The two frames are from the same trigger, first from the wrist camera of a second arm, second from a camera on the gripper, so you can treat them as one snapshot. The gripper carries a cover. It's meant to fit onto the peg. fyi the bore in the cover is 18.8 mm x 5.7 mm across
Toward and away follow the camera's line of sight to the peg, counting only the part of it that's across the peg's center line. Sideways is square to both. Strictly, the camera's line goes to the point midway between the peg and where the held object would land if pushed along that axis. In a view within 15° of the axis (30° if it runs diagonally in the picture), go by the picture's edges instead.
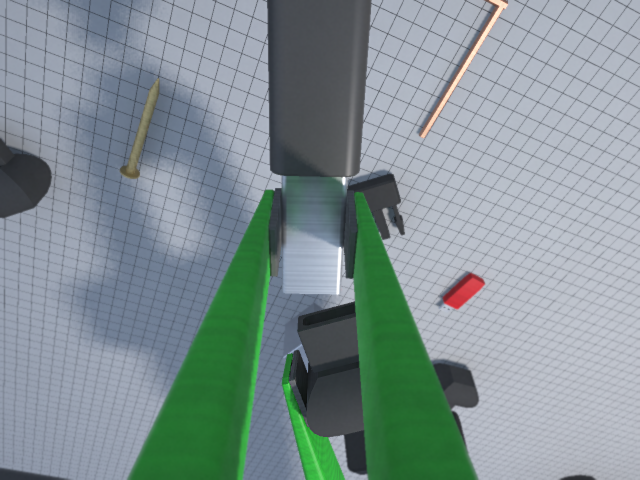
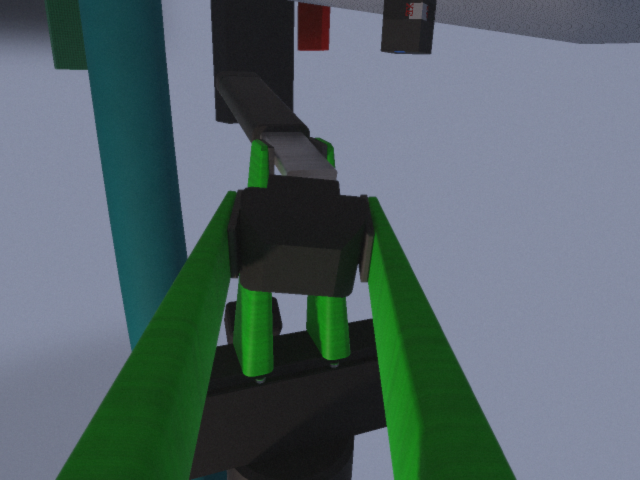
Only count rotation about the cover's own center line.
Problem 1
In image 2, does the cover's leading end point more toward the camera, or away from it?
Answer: away

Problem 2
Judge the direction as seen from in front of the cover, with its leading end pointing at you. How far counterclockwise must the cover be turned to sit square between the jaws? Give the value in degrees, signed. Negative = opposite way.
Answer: -3
